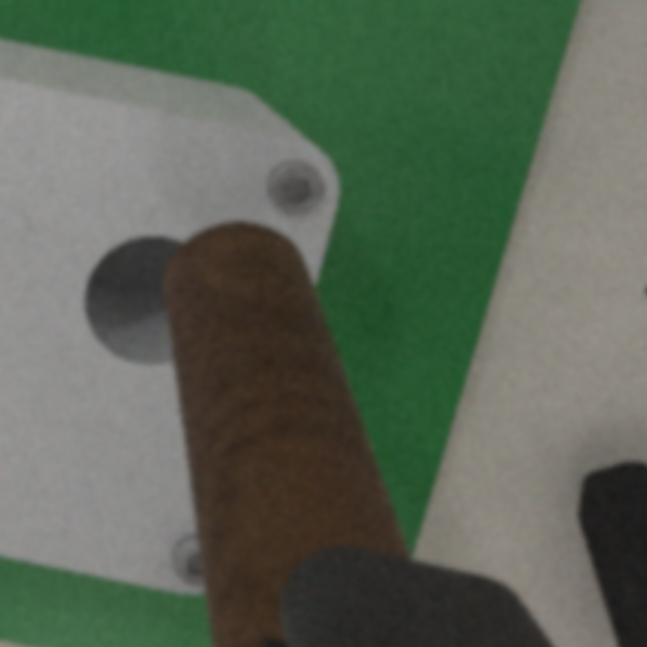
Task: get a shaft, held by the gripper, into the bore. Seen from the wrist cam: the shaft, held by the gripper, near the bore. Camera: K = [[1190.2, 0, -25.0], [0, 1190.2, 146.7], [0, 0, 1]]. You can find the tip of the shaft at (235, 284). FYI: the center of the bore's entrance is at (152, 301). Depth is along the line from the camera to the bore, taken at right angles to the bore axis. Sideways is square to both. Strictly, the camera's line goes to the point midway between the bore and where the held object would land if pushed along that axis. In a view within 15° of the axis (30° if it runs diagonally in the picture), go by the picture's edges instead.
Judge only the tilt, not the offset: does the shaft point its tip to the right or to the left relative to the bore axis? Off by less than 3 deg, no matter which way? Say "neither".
Right
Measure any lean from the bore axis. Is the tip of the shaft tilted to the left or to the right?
The tip is tilted to the right.
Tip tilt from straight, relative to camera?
12° toward the camera.
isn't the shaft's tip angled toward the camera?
yes
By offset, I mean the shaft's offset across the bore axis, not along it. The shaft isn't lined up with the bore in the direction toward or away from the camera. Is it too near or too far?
Too near
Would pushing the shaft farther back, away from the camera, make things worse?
No
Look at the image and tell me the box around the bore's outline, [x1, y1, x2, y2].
[84, 235, 220, 365]
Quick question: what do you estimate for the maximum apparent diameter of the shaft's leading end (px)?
146 px
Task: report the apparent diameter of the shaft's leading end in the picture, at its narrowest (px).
122 px
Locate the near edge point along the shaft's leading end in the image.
(211, 226)
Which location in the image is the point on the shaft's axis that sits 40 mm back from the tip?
(299, 545)
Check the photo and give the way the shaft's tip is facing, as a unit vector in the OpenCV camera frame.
[0.07, -0.42, 0.90]
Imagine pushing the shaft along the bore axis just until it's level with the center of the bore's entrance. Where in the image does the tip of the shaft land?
(220, 255)
